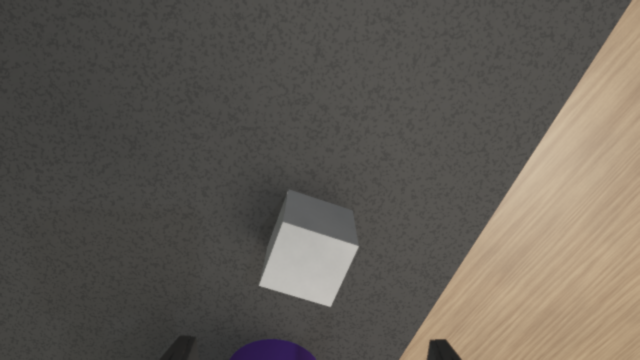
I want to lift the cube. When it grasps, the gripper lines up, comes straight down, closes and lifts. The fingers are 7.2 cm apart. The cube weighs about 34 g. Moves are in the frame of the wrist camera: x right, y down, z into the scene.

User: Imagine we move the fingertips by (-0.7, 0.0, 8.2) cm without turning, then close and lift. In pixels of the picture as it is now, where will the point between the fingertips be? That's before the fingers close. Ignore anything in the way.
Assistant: (302, 286)

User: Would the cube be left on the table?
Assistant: Yes.
